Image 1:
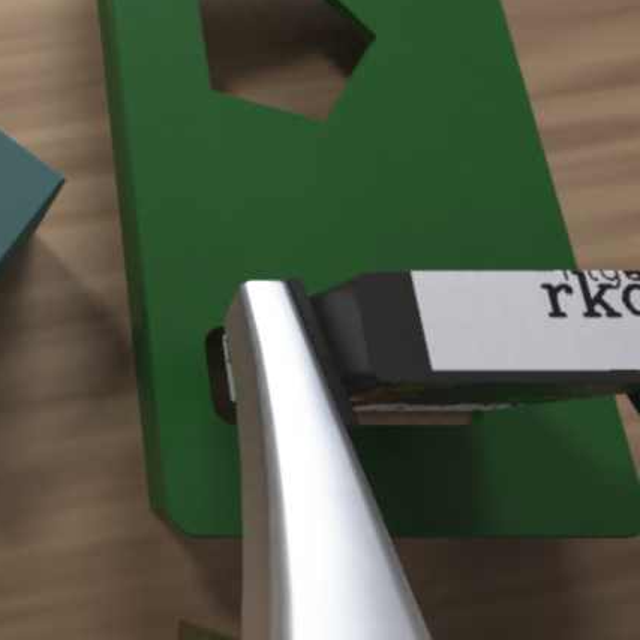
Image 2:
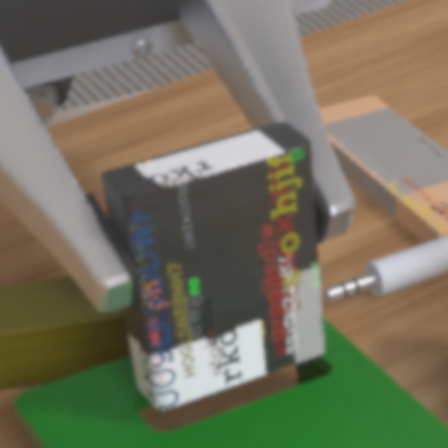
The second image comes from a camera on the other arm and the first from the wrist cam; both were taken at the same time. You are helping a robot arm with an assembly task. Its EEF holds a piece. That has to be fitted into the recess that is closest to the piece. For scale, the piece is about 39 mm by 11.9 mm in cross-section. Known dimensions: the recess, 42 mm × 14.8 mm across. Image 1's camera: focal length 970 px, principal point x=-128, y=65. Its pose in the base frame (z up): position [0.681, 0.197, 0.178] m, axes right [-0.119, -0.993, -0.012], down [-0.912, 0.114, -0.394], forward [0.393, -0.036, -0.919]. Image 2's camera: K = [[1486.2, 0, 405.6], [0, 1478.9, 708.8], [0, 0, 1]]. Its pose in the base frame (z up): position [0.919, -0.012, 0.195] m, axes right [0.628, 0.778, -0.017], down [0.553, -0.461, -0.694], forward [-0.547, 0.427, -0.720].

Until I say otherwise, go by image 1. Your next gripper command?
It's lined up and straight, so slide it straight in.
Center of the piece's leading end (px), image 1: x=355, y=369
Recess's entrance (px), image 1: x=343, y=374
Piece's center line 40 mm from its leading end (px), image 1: x=512, y=332
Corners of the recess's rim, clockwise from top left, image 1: x=201, y=326, x=467, y=325, x=490, y=424, x=214, y=425
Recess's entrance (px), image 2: x=233, y=385
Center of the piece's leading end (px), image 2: x=232, y=367
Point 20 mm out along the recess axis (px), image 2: x=223, y=301
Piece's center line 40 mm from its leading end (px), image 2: x=210, y=185
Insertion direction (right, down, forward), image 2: [0.02, 0.69, 0.72]
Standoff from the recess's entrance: 4.6 mm
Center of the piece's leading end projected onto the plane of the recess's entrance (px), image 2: x=234, y=386
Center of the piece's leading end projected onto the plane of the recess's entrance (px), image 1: x=342, y=372
